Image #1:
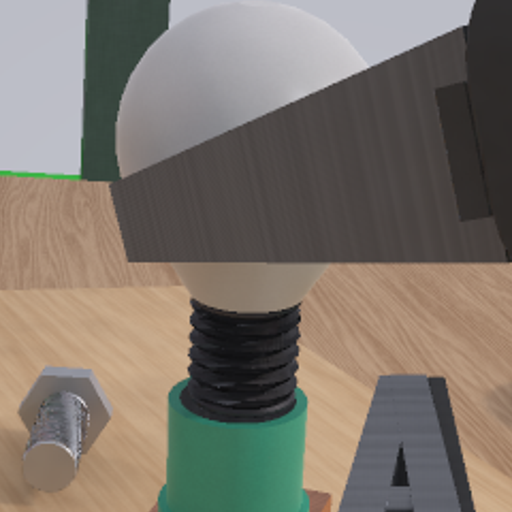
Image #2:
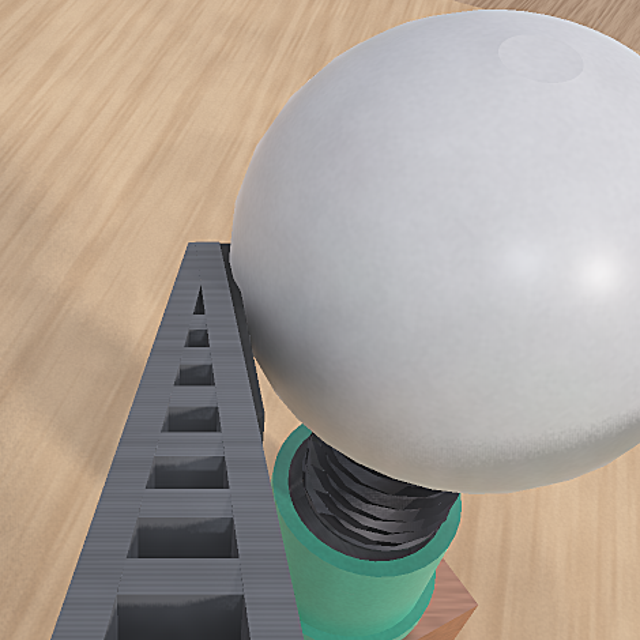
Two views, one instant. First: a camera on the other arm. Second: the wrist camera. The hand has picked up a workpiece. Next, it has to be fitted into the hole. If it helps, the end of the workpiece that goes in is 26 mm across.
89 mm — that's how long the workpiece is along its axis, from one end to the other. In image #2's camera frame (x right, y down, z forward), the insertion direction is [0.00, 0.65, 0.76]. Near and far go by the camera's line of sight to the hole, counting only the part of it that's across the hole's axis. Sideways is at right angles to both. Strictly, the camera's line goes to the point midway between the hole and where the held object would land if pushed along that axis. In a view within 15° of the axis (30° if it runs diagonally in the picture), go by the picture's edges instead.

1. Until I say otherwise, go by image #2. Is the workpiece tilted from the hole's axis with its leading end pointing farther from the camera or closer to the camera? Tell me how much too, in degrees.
0 deg
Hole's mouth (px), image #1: (238, 398)
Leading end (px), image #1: (241, 396)
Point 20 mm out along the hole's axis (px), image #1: (241, 318)
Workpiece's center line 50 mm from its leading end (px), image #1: (251, 187)
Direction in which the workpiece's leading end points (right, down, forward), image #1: [-0.06, 0.89, 0.45]
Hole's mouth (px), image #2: (366, 487)
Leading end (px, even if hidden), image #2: (373, 486)
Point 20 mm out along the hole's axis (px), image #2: (389, 425)
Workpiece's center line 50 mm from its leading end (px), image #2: (444, 304)
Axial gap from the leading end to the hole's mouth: 0.2 mm
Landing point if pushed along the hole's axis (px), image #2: (373, 487)
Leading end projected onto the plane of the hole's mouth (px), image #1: (241, 397)
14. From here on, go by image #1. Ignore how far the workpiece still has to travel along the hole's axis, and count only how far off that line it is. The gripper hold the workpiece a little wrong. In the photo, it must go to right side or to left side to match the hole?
Left side
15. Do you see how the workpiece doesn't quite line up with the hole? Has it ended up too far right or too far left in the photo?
It's ended up too far right.
